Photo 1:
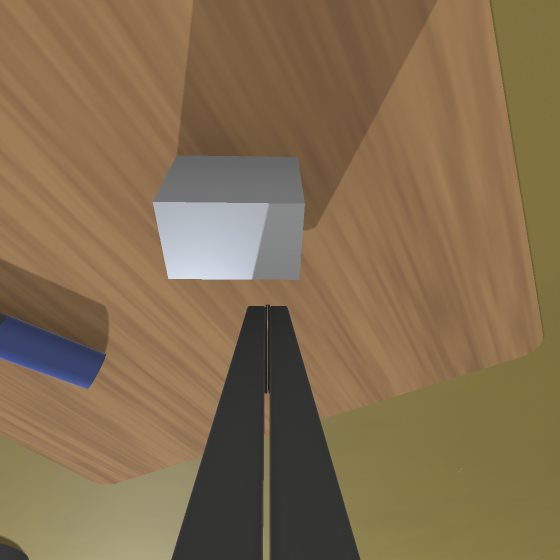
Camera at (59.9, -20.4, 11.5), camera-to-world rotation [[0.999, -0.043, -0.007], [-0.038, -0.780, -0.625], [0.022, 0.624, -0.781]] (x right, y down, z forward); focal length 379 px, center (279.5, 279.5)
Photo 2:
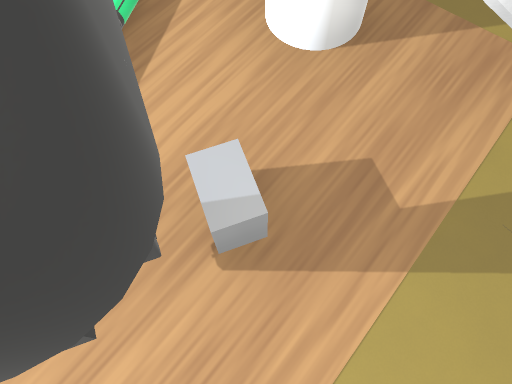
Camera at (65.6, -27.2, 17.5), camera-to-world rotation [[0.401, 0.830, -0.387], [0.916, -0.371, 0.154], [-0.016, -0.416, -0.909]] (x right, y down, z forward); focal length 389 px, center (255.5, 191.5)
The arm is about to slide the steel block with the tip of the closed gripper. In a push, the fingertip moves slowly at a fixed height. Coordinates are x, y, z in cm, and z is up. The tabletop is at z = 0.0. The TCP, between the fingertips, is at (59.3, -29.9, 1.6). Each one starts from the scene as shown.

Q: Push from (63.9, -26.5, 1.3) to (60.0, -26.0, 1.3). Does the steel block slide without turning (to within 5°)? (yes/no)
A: yes

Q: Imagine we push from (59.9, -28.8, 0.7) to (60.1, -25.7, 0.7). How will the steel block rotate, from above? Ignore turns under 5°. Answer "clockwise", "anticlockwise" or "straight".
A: anticlockwise

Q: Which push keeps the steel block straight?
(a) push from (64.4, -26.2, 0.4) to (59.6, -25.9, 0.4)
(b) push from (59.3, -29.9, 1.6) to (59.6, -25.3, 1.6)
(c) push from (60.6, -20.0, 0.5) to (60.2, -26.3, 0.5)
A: (a)

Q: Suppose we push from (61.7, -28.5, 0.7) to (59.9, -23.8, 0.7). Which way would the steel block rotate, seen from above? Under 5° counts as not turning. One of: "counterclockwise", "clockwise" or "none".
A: counterclockwise

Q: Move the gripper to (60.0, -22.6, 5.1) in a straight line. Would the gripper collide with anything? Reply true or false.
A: true

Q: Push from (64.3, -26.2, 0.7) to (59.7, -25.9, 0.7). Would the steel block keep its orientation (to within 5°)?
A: Yes.

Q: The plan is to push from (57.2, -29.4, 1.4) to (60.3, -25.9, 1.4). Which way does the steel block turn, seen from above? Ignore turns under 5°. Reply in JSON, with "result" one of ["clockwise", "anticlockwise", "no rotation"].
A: {"result": "anticlockwise"}
